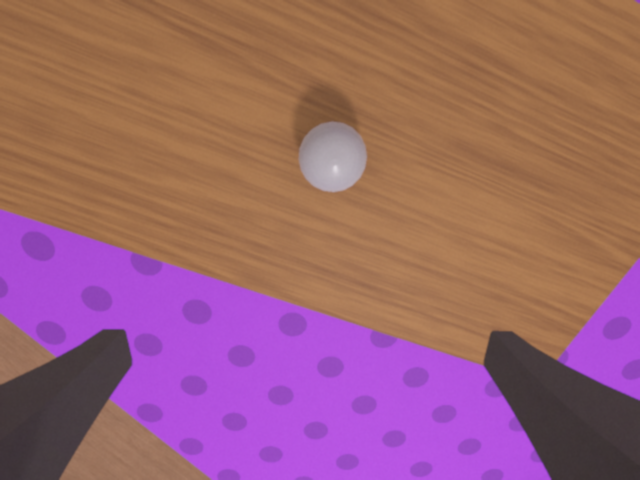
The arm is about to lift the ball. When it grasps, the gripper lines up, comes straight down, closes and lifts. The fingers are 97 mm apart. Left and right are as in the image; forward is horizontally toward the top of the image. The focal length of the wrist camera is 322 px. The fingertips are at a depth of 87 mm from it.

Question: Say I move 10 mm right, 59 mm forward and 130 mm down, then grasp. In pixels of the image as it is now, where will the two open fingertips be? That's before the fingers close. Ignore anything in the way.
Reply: (244, 113) and (410, 117)

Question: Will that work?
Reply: No
